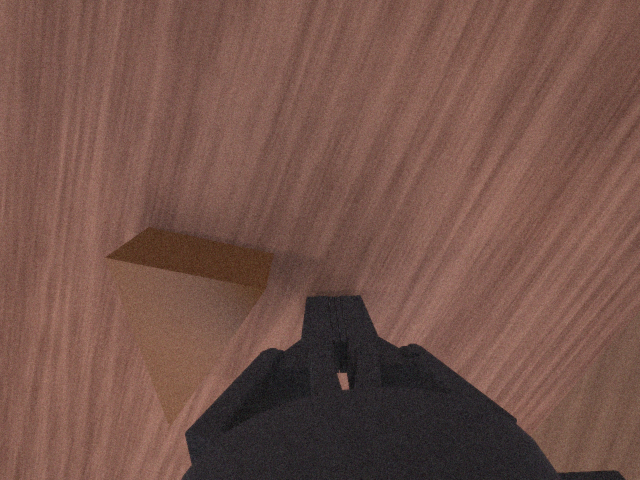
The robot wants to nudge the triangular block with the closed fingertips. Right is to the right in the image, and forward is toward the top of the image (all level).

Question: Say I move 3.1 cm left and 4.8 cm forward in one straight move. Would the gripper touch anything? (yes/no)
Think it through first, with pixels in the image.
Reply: Path of the gripper's tip: (333, 310) to (254, 203)
Height above the table: 0.6 cm to 0.6 cm
After 2.1 cm, a finger hits the triangular block at (263, 291).
Answer: yes
